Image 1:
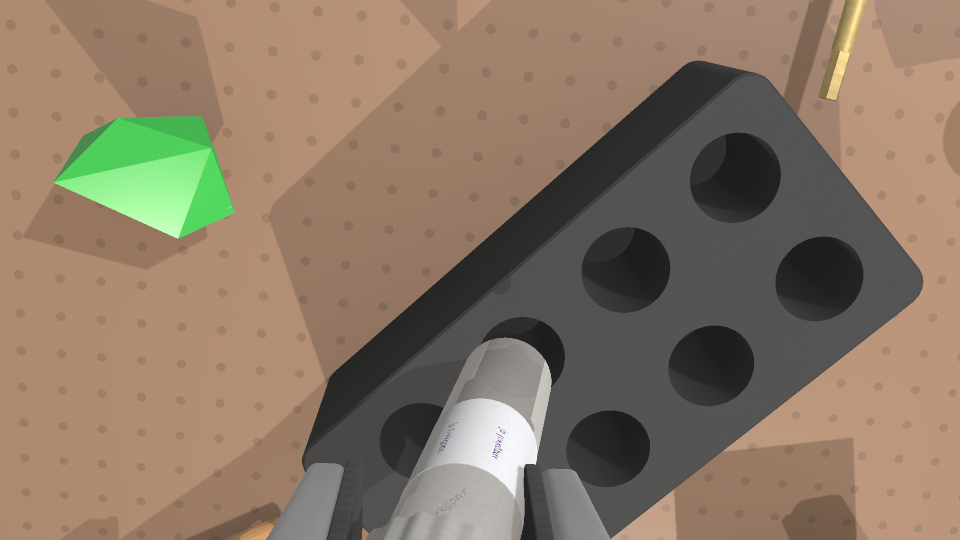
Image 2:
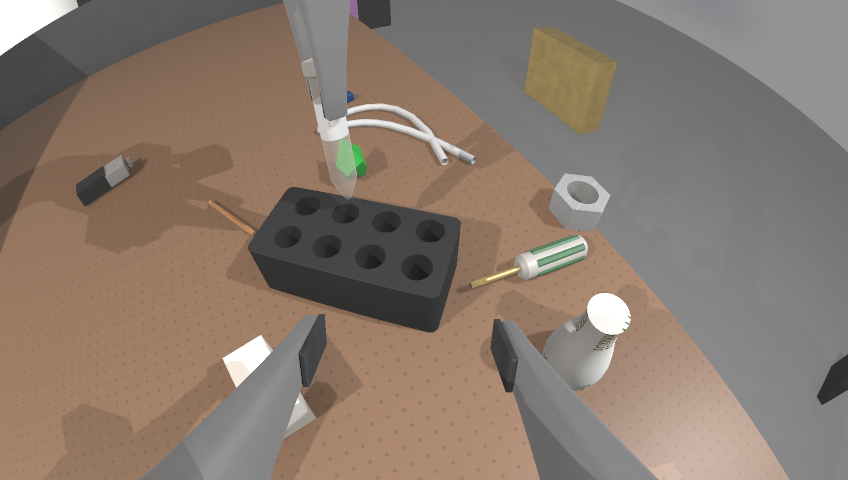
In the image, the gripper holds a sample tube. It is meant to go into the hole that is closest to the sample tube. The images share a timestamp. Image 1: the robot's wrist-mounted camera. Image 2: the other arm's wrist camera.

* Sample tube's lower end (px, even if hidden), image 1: (515, 353)
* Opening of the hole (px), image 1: (521, 358)
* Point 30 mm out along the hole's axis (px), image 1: (533, 425)
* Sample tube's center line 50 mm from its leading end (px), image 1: (472, 480)
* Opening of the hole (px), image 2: (345, 213)
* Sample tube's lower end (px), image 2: (348, 197)
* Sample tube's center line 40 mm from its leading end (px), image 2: (334, 135)
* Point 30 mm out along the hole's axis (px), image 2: (337, 174)
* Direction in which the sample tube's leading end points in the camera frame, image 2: [0.07, 0.75, 0.65]
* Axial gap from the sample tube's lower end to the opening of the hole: 9.2 mm
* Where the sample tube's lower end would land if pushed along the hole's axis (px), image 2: (350, 208)
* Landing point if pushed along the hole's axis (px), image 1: (512, 336)

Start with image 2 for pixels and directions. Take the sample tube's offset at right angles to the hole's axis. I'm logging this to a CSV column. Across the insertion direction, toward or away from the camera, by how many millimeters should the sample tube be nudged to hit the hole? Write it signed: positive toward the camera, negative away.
2.9

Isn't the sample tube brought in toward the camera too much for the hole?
No

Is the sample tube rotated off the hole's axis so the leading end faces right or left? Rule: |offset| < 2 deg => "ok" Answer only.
ok

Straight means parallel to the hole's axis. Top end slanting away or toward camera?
away

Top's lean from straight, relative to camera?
10° away from the camera.

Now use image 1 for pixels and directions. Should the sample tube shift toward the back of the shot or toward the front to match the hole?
Toward the back

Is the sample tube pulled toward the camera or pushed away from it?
pulled
